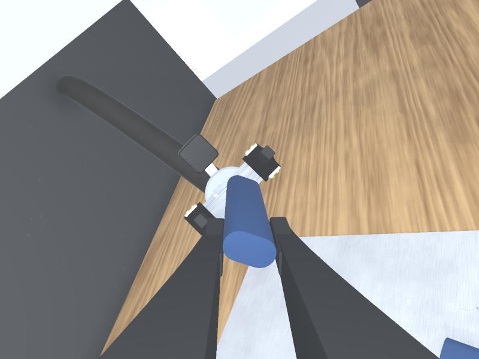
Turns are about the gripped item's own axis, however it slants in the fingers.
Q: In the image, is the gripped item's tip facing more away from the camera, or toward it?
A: Away
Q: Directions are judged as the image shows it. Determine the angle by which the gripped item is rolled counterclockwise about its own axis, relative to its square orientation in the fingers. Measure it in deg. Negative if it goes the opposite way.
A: -21
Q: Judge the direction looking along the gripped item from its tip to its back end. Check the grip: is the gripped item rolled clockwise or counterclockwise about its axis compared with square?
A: Counterclockwise
